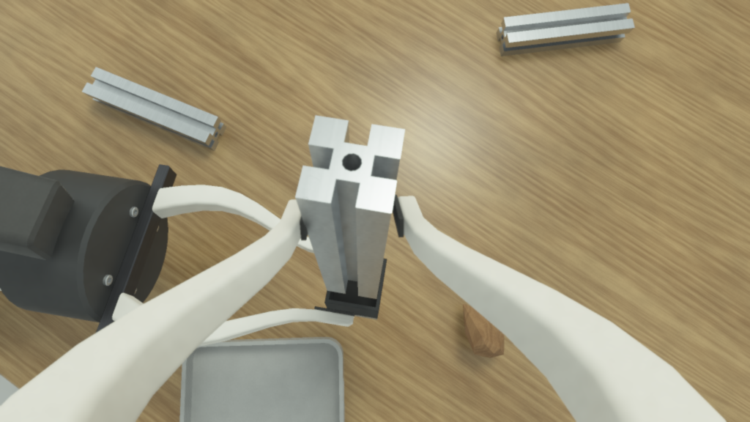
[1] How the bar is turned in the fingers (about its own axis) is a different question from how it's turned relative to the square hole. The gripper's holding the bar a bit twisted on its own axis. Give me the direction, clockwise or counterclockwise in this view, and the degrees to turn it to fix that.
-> Counterclockwise, 12°

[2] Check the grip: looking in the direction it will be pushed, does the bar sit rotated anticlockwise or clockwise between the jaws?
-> It sits rotated clockwise between the jaws.
